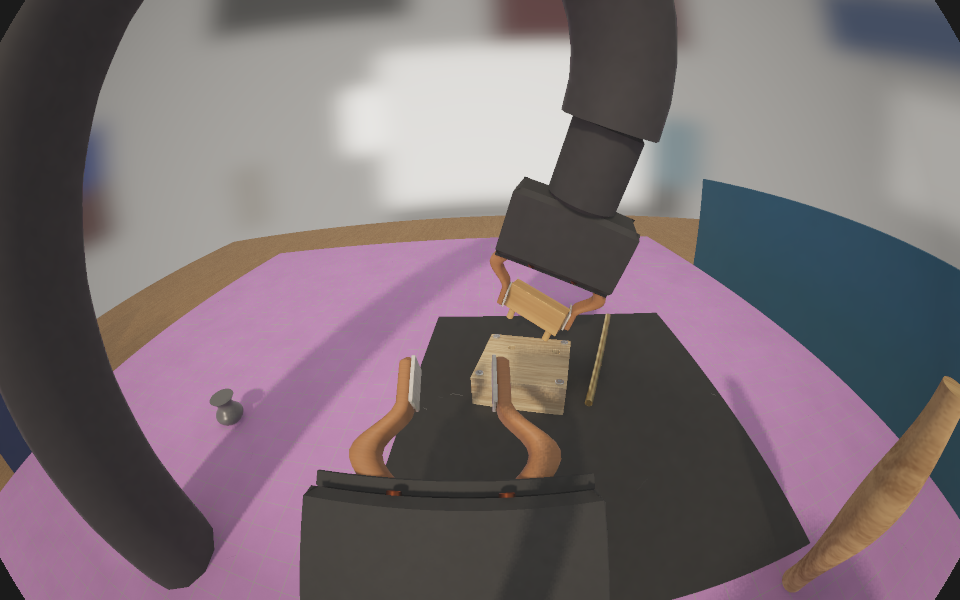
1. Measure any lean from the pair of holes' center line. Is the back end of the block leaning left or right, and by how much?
Right, 18.1°

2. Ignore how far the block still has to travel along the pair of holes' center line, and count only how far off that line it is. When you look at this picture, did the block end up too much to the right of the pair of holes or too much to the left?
left

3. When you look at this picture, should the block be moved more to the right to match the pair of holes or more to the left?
right

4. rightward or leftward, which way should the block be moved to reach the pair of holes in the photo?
rightward

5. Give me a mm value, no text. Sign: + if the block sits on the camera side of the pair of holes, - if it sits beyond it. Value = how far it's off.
-22

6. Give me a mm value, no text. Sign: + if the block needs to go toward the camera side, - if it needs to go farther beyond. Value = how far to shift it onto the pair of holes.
22

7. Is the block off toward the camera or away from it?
away

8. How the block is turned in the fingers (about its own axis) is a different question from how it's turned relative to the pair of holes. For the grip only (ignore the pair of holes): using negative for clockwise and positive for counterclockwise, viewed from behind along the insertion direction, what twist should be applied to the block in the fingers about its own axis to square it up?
17.2°

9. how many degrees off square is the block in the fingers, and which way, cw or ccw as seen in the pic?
17.2° cw

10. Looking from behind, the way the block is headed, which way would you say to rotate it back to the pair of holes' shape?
Counterclockwise.

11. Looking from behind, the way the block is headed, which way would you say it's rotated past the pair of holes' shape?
Clockwise.

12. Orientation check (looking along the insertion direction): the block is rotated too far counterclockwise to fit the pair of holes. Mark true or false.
False

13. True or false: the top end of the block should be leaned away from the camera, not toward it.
True
